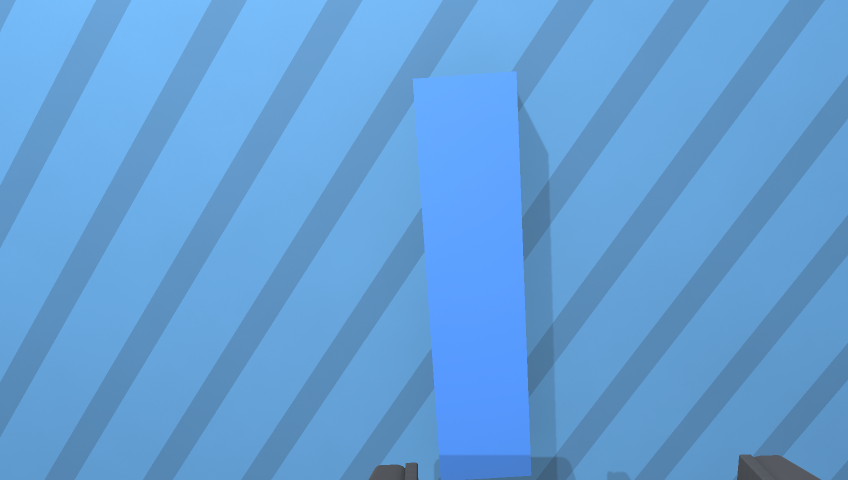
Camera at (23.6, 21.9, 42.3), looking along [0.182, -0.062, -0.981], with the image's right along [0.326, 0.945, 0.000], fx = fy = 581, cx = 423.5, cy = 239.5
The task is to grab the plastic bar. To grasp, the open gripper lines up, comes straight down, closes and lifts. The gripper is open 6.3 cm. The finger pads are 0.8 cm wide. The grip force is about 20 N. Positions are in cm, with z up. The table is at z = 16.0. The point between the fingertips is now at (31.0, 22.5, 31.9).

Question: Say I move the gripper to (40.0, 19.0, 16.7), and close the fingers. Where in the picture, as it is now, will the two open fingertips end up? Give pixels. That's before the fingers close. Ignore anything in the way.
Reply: (412, 473) and (542, 470)

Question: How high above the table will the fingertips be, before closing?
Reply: 0.7 cm

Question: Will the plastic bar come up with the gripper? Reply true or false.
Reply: false
